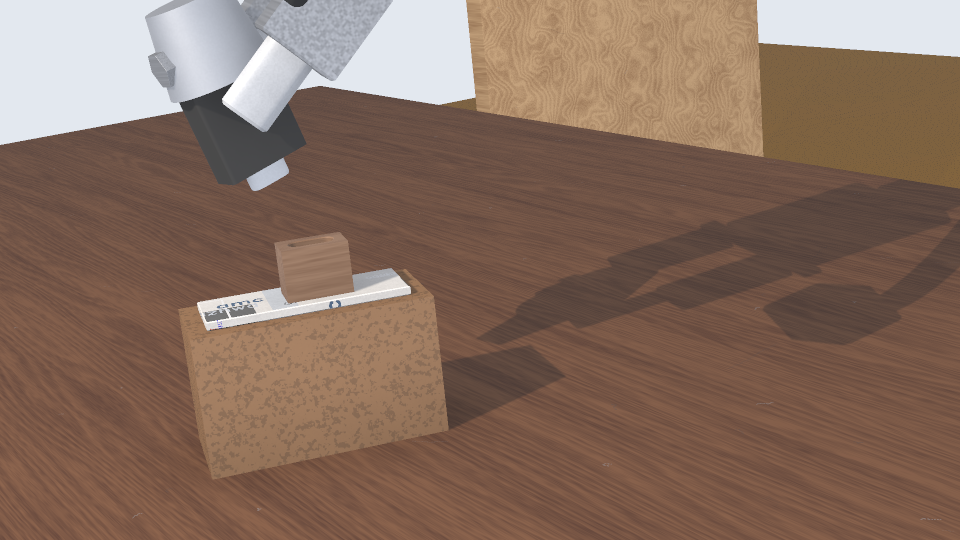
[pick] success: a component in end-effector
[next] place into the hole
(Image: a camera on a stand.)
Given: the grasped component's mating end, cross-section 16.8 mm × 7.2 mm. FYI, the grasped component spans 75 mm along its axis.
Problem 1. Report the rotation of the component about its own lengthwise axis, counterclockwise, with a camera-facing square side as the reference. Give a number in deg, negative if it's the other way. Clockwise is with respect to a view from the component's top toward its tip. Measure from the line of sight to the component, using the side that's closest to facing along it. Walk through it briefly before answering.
Across its tip, its midline runs from (254, 190) to (287, 171)
Square to the camera, that would run from (252, 189) to (289, 172)
So it's rolled about 22° counterclockwise
Final answer: 22
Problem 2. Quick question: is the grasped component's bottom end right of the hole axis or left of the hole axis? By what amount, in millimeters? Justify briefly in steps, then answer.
Tip at (271, 181), hole at (310, 241)
Gap along the axis ≈ 23.1 mm
Pushed straight in, it lands at (279, 239)
Its miss has a component of 31.0 px left
Scale that way ≈ 2.63 px/mm
Offset = 31.0 / 2.63 = 11.8 mm
Final answer: Left, 11.8 mm
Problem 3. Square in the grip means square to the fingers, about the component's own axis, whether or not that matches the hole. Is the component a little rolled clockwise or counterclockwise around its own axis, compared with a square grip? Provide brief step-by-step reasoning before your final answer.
Across its tip, its midline runs from (254, 190) to (287, 171)
Square in the fingers, that would run from (252, 190) to (289, 172)
So it's rolled about 18° counterclockwise
Final answer: Counterclockwise
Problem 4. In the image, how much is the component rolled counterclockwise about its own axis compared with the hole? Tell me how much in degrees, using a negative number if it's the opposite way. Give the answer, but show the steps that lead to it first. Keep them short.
Across its tip, its midline runs from (254, 190) to (287, 171)
Matched to the hole, that would run from (252, 190) to (289, 172)
So it's rolled about 18° counterclockwise
Final answer: 18
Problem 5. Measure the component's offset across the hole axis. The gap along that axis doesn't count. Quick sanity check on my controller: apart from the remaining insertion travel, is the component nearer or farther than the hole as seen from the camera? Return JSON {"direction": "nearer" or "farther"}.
{"direction": "farther"}
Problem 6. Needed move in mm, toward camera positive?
10.2 mm
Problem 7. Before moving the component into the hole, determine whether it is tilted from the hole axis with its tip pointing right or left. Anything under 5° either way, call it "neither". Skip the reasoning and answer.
Right
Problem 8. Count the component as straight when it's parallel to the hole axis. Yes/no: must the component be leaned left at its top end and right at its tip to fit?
no
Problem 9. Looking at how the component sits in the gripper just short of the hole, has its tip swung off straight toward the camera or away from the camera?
Its tip has swung 3° away from the camera.
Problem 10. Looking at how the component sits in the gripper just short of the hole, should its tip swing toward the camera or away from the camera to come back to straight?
Its tip should swing 3° toward the camera.
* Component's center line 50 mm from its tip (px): (214, 61)
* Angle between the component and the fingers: 61°
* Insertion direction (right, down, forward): [0.10, 0.96, 0.28]
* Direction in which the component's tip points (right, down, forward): [0.37, 0.86, 0.35]
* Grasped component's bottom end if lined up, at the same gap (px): (302, 182)
